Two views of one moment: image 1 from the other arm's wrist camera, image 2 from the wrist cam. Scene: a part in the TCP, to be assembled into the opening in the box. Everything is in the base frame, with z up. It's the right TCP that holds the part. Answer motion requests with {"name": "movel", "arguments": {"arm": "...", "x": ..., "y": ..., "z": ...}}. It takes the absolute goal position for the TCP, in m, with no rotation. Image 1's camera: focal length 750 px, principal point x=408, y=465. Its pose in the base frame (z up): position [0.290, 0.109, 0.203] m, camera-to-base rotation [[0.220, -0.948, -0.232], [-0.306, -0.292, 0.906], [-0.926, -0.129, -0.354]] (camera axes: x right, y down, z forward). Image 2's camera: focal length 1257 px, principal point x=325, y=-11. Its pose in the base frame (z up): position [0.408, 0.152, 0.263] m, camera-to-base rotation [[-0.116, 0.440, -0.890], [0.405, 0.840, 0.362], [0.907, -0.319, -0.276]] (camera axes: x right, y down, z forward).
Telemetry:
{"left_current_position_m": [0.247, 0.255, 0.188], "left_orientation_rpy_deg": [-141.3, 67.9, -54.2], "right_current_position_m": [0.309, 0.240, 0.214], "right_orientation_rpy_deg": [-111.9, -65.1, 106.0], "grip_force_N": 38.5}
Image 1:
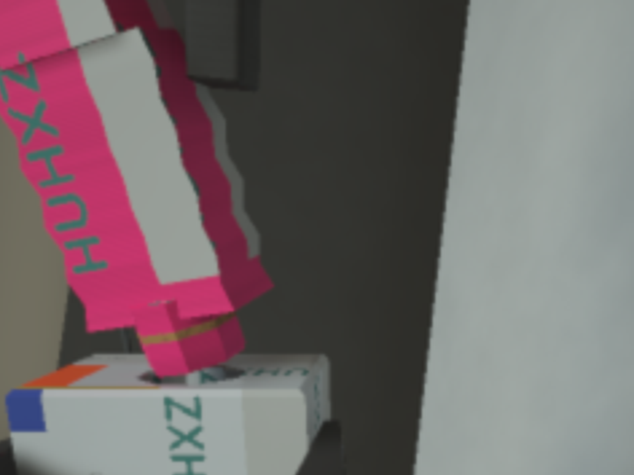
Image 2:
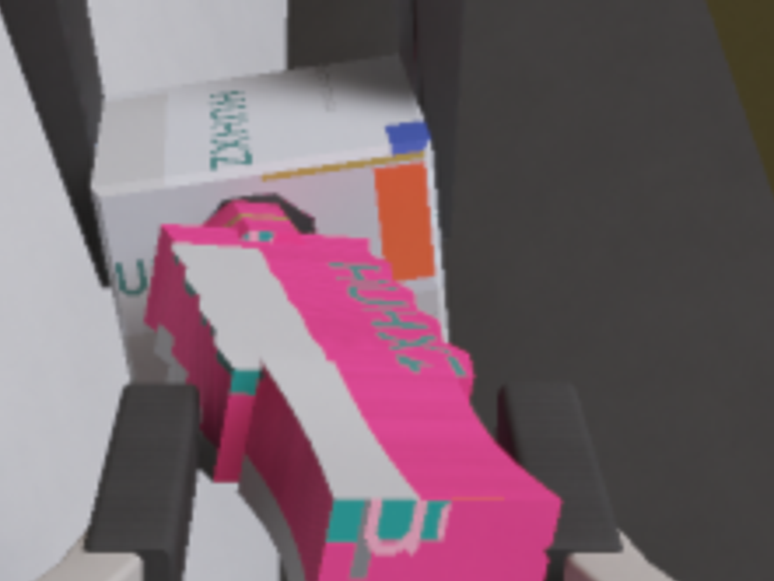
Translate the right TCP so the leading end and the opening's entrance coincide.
{"name": "movel", "arguments": {"arm": "right", "x": 0.306, "y": 0.242, "z": 0.215}}
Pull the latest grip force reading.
38.5 N
